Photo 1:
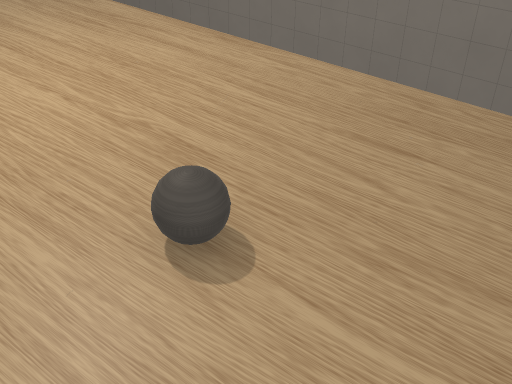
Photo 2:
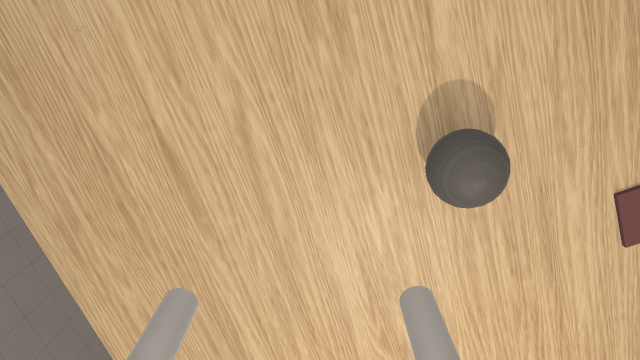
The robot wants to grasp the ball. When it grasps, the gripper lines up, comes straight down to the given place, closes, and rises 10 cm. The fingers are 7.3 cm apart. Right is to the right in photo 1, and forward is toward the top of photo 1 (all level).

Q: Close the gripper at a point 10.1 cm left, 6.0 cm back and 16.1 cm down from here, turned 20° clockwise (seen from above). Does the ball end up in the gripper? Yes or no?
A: Yes
